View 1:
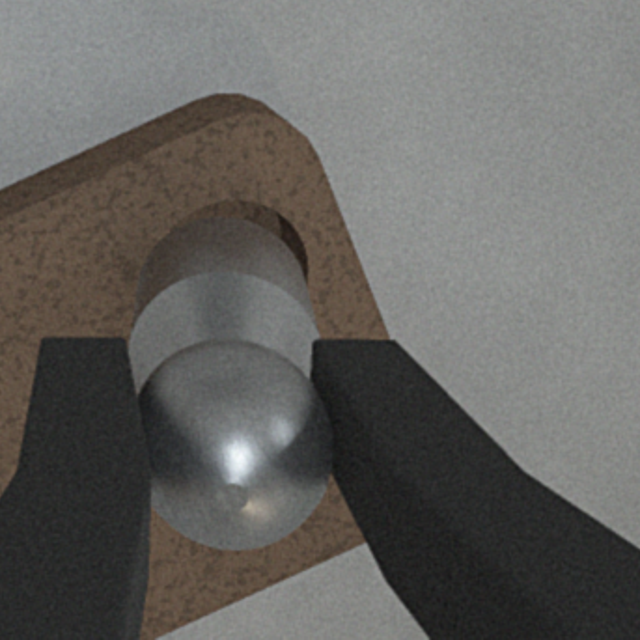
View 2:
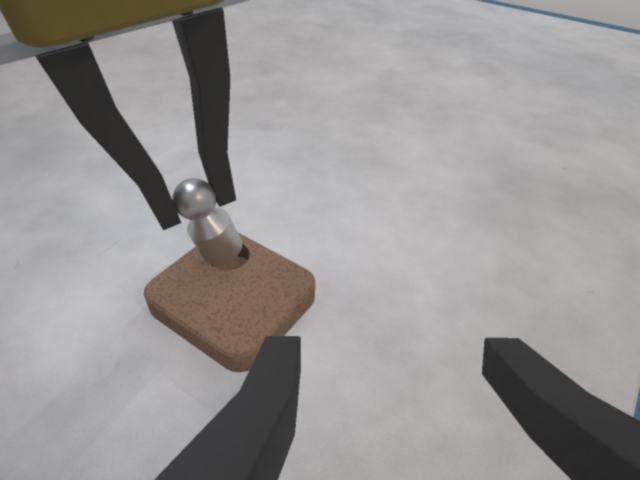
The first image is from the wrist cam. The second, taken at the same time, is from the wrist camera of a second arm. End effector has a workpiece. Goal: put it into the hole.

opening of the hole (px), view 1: (229, 277)
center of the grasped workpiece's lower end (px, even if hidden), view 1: (221, 295)
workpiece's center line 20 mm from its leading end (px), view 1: (224, 359)
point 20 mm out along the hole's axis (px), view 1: (272, 339)
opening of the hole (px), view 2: (229, 255)
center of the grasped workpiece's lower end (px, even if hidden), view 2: (222, 248)
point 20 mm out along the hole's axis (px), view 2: (225, 229)
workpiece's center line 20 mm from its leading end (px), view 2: (209, 225)
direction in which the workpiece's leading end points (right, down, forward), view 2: [0.19, 0.64, 0.75]
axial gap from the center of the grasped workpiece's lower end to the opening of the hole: 6.6 mm
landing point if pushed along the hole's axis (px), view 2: (223, 257)
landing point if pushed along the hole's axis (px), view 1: (208, 276)

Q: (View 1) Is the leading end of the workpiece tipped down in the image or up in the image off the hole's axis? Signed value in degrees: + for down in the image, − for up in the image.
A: 1

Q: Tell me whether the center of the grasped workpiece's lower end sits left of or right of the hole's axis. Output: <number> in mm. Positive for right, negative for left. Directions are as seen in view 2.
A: -3.0

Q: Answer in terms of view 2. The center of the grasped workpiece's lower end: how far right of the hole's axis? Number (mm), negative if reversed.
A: -3.0
